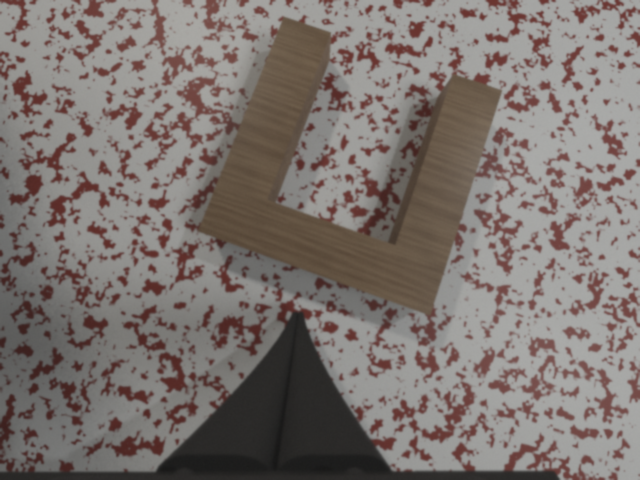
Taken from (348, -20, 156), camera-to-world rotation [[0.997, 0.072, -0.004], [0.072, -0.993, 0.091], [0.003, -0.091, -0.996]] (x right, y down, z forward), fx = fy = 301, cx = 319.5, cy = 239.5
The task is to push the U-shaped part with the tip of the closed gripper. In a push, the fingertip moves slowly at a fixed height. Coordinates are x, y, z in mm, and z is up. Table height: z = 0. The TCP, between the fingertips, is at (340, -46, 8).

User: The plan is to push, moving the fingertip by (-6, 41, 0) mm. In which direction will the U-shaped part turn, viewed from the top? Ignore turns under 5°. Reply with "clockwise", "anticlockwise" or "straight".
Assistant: clockwise

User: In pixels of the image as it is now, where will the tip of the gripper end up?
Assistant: (292, 233)

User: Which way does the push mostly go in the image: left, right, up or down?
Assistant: up

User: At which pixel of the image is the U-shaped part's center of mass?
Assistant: (345, 183)

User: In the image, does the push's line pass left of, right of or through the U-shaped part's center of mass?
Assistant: Left of it

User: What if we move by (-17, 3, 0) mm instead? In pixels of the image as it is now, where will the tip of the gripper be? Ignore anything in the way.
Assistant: (263, 309)
